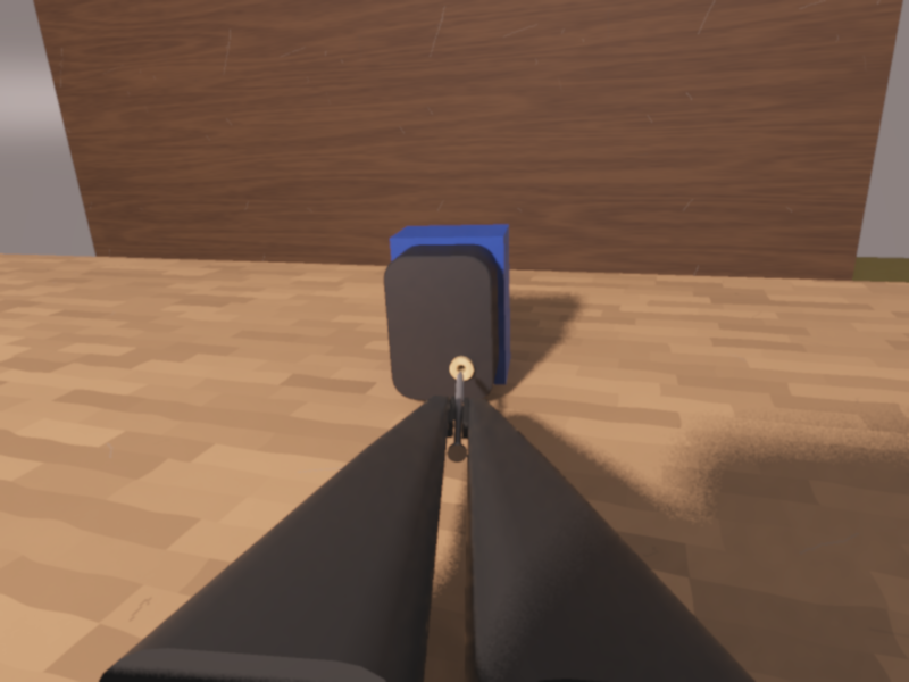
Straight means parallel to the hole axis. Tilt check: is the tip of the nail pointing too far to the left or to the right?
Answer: left
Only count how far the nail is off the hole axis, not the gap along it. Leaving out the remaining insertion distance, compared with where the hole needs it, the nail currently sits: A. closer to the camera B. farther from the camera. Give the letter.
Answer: A
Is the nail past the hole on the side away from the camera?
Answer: No
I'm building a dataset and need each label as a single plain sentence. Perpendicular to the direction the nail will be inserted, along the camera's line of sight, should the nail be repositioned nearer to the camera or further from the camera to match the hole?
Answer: It should be repositioned further from the camera.
